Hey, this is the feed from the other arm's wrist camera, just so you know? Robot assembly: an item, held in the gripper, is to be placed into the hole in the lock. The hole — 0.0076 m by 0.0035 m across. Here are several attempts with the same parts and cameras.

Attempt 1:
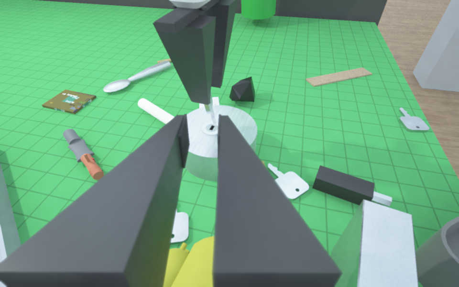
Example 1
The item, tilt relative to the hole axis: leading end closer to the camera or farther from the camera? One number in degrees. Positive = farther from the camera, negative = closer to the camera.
-4
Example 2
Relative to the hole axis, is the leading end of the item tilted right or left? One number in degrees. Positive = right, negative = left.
11
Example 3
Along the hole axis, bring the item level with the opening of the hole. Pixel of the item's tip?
x=215, y=129
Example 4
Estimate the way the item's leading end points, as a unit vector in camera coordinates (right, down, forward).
[0.20, 0.75, 0.63]

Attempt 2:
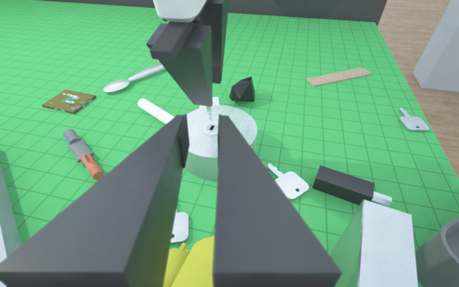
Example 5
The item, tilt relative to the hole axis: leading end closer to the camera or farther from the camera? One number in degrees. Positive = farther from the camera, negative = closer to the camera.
6
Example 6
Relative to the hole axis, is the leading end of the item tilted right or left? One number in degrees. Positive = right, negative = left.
3
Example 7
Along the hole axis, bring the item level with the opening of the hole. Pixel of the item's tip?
x=211, y=128
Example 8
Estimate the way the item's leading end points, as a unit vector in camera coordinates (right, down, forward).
[0.05, 0.64, 0.76]

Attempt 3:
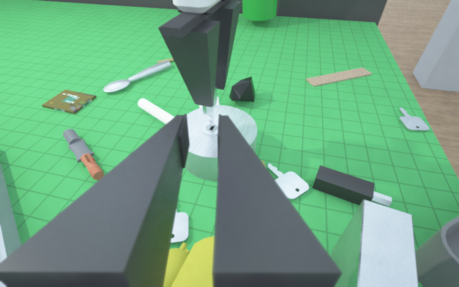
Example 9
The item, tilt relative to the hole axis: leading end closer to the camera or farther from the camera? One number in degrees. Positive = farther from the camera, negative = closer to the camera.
0
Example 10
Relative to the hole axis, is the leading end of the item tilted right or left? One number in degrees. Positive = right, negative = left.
0
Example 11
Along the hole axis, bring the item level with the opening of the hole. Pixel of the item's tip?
x=212, y=127
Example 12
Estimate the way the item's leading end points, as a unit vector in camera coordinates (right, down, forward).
[0.01, 0.73, 0.68]

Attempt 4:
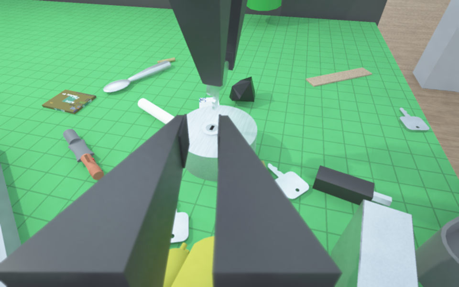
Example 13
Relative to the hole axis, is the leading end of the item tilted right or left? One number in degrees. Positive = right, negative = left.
-8
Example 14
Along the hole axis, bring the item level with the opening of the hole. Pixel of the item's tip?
x=215, y=128
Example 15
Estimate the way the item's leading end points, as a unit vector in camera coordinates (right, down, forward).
[-0.13, 0.72, 0.68]

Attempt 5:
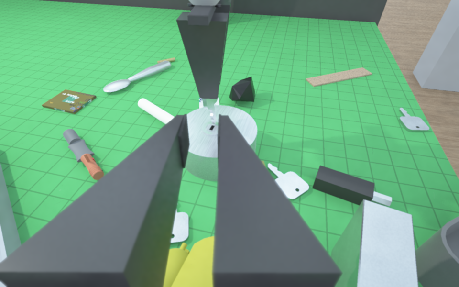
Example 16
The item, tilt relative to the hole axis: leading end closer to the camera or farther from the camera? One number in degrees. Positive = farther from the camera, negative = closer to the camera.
-11
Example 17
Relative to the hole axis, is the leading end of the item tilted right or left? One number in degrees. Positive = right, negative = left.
3
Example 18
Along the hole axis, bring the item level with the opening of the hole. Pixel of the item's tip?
x=213, y=124
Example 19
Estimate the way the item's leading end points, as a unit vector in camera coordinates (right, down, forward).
[0.08, 0.84, 0.54]

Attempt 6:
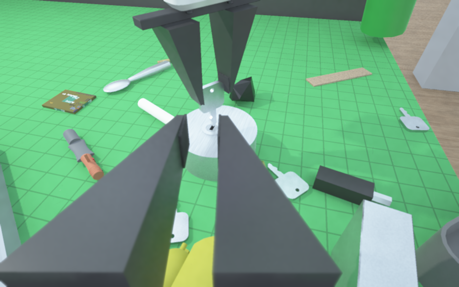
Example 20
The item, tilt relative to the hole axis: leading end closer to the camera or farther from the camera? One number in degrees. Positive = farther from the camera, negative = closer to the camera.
0
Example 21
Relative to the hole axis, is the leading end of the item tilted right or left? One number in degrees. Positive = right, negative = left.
0
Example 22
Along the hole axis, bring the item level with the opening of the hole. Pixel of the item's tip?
x=213, y=127
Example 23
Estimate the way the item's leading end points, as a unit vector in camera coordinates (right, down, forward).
[0.01, 0.73, 0.68]

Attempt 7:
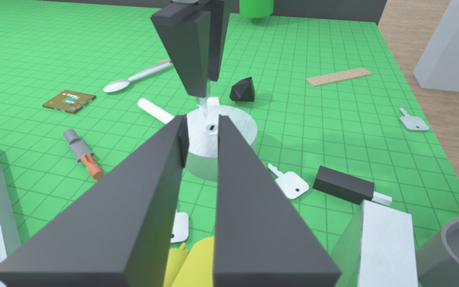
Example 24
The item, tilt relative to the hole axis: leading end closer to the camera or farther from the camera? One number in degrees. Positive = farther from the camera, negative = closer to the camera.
0
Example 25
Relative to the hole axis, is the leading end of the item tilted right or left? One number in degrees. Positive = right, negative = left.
0
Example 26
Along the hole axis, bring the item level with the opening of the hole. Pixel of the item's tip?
x=206, y=122
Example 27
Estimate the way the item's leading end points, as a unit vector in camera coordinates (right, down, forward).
[0.01, 0.73, 0.68]
